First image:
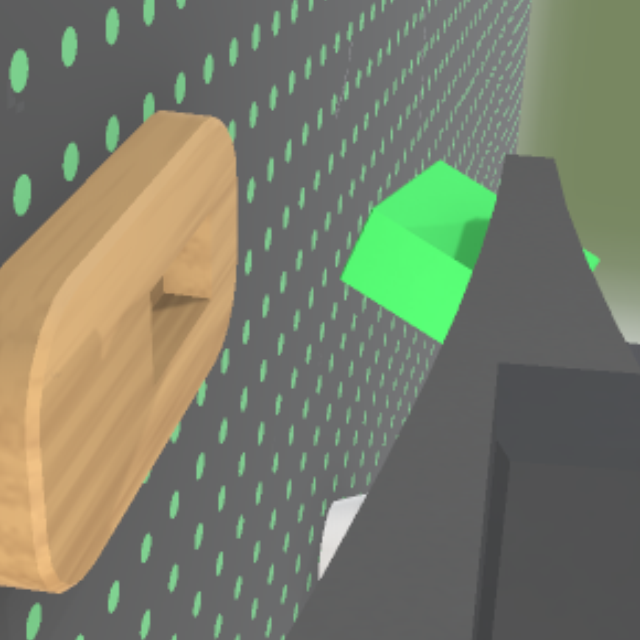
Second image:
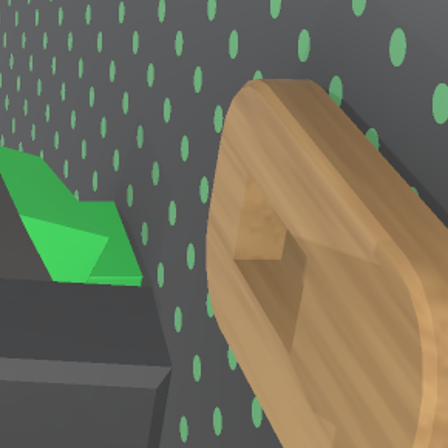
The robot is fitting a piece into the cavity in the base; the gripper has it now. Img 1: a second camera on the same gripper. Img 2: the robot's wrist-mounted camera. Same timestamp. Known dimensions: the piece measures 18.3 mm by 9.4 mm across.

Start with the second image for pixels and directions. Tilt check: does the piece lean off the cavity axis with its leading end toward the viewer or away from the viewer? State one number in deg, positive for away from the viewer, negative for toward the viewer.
22
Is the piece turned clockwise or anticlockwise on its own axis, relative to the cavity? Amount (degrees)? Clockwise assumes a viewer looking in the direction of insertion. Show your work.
Across its leading end, its midline runs from x=38, y=267 to x=75, y=196
Matched to the cavity, that would run from x=38, y=268 to x=75, y=195
So it's rolled about 1° clockwise
=> Clockwise, 1°
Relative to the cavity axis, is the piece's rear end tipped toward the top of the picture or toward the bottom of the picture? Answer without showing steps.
Up
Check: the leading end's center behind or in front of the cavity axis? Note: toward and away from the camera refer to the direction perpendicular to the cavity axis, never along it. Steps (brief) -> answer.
The second image: leading end at x=56, y=232, cavity at x=268, y=259
The first image: leading end at x=390, y=216, cavity at x=183, y=295
Let g be the gap along the axis, d the offset away from the second image's camera, and s the offset downward in the second image
s ≈ -2.8 mm
In the second image it looks 22.8 mm out along the axis: 0.94 g + 0.34 d = 22.8
In the first image it looks -11.6 mm across the axis (down is positive): -0.84 d - 0.55 s = -11.6
Solving: g = 18.6 mm, d = 15.6 mm
=> Behind
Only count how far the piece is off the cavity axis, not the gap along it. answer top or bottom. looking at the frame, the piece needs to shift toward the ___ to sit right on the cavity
bottom
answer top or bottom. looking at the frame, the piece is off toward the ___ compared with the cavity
top
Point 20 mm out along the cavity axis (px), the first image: x=373, y=319
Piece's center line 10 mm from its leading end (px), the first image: x=466, y=264
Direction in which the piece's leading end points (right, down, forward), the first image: [-0.84, -0.53, 0.09]
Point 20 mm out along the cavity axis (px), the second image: x=75, y=258
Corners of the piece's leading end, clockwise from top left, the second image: x=42, y=157, x=111, y=238, x=72, y=312, x=7, y=227
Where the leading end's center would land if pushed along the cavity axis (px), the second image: x=220, y=233
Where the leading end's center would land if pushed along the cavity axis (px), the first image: x=224, y=196
